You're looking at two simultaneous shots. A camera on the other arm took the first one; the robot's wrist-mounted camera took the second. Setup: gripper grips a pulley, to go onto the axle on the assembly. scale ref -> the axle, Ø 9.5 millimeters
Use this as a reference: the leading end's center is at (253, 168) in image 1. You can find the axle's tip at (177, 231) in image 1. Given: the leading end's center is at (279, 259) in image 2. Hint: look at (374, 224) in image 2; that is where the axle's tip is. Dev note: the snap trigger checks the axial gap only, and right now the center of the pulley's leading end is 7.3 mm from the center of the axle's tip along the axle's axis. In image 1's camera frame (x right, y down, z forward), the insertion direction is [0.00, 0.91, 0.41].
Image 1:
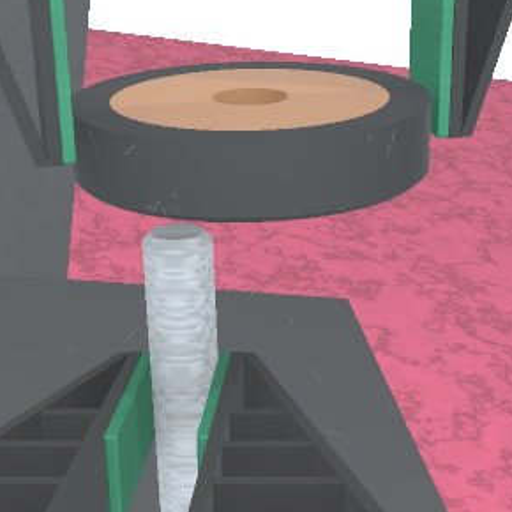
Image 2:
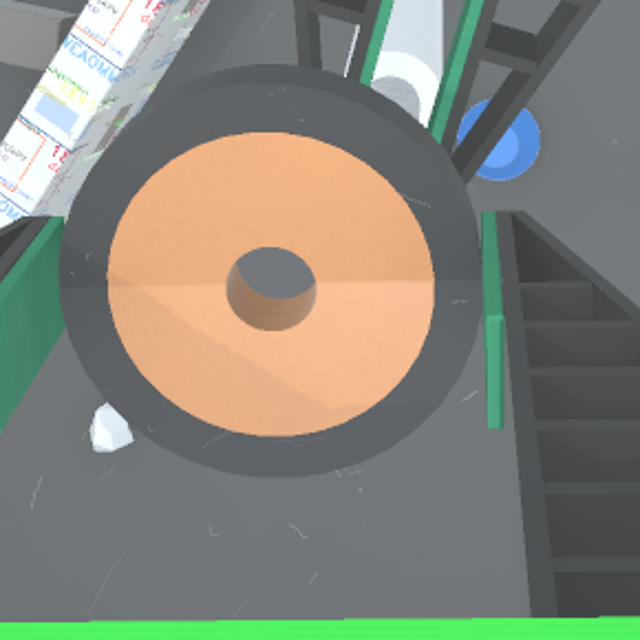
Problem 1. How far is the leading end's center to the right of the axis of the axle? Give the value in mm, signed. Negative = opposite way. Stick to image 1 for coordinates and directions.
10.6
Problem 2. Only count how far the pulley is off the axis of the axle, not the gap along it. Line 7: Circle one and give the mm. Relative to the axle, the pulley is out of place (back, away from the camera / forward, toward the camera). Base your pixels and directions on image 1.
Back, away from the camera, 3.7 mm
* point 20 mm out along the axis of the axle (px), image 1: (168, 83)
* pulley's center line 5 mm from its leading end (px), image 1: (251, 132)
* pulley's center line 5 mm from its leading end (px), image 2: (275, 274)
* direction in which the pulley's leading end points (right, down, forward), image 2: [-0.01, -0.32, 0.95]
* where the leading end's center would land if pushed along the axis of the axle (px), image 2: (285, 238)
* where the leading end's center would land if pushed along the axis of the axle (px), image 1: (254, 220)
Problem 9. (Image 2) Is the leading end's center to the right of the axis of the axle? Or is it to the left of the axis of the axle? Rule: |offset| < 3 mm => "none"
left
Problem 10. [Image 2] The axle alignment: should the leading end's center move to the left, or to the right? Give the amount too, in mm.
right, 10.5 mm
